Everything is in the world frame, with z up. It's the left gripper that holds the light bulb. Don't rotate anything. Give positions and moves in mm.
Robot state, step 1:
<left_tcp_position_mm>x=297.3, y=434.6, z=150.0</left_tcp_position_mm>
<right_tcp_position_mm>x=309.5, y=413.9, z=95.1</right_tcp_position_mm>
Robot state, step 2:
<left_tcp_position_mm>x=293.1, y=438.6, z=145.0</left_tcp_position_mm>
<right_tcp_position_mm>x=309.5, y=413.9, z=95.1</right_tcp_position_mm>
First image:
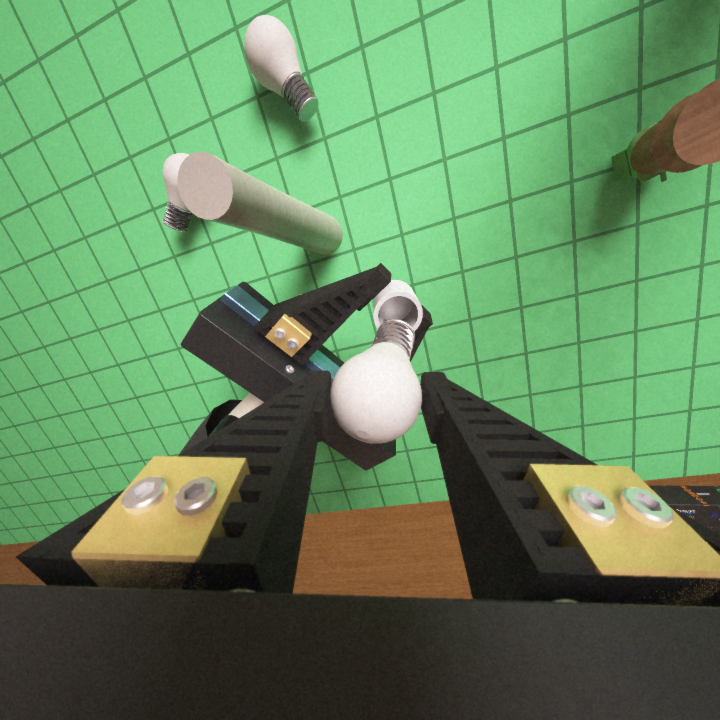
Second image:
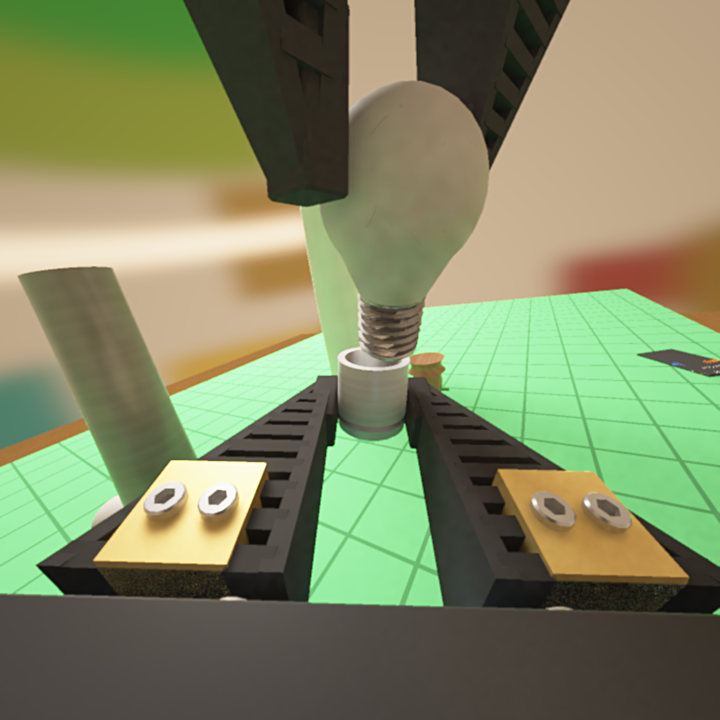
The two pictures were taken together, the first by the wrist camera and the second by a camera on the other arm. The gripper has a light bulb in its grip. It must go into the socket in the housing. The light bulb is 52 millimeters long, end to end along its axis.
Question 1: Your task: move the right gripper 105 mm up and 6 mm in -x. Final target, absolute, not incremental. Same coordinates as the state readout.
x=303.5, y=413.9, z=200.1
